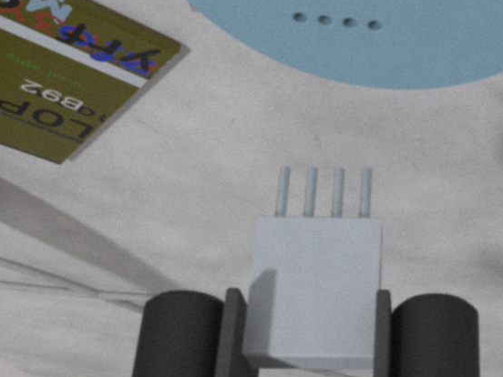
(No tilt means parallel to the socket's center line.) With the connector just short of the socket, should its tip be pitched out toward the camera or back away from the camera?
Out toward the camera

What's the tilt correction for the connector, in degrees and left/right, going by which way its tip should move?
4° right

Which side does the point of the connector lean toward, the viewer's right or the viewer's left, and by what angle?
The viewer's left, 4°

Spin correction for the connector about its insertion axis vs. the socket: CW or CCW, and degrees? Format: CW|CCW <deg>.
CW 2

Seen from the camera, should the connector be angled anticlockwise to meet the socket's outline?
No

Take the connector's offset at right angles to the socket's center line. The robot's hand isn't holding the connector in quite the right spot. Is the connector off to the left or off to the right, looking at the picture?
It's off to the right.

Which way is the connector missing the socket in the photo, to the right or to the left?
It's missing it to the right.

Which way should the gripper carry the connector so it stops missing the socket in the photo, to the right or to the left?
It should carry it to the left.
